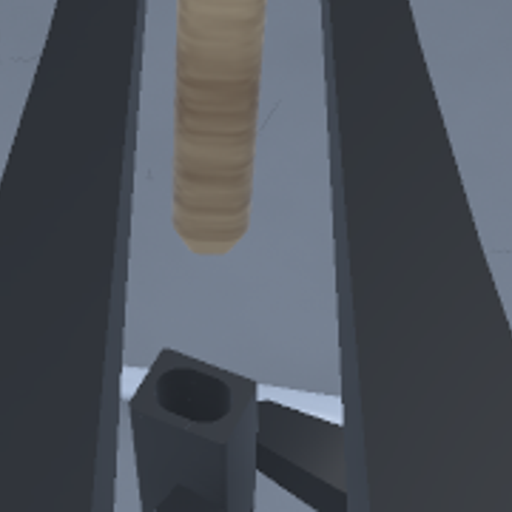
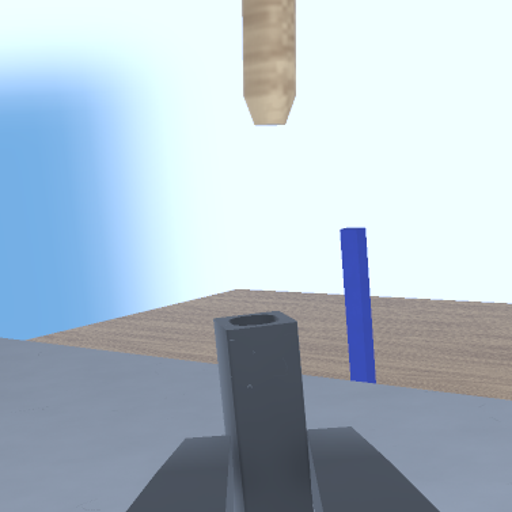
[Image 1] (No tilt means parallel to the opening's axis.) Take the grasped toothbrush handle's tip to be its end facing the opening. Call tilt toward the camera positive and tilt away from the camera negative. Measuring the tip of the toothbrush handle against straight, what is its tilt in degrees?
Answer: +4°
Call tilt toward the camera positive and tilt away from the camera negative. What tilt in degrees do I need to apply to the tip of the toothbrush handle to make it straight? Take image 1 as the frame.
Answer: -4°
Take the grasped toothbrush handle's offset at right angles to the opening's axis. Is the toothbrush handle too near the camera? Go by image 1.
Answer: No
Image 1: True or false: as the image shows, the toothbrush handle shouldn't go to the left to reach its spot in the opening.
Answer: False
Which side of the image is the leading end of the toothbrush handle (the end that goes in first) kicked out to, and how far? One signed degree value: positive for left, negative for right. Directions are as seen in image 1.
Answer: 2°
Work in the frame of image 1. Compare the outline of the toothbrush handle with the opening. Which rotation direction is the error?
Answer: Counterclockwise
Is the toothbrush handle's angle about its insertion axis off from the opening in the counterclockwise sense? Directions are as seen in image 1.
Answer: Yes.
